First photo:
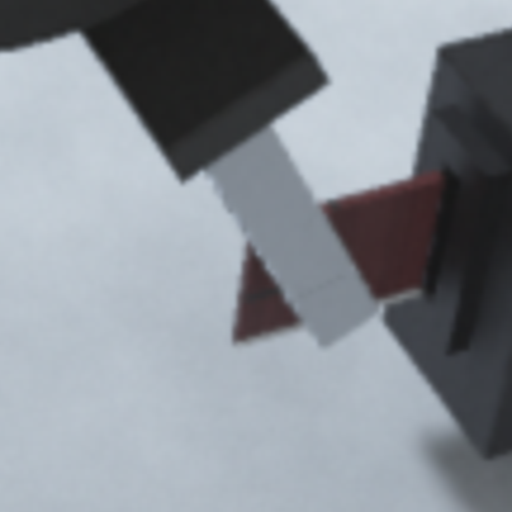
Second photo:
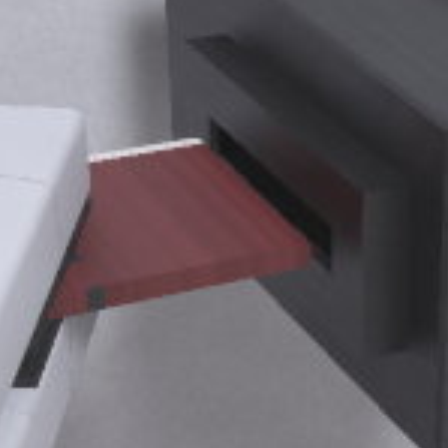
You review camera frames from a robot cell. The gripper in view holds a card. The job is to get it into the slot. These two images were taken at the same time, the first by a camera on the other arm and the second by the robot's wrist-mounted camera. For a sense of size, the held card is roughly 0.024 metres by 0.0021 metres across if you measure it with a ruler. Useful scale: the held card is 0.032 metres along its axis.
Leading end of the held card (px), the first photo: (428, 233)
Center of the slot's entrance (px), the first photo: (438, 235)
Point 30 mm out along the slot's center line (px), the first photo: (264, 284)
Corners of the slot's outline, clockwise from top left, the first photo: (445, 167), (457, 180), (430, 300), (419, 286)
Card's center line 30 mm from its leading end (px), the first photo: (254, 283)
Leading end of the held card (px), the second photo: (252, 198)
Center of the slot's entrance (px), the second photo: (267, 191)
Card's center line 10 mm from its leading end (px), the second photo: (144, 218)
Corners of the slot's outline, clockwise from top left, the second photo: (211, 124), (329, 232), (329, 266), (212, 155)
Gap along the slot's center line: 1.8 mm
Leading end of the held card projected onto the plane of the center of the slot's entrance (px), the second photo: (271, 194)
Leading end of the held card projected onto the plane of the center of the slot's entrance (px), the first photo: (438, 230)
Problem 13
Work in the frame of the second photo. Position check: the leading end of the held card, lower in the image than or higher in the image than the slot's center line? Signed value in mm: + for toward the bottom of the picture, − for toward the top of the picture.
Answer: 0.3
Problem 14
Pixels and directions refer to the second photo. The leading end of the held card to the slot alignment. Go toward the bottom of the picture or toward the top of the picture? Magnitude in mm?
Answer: Up, 0.3 mm
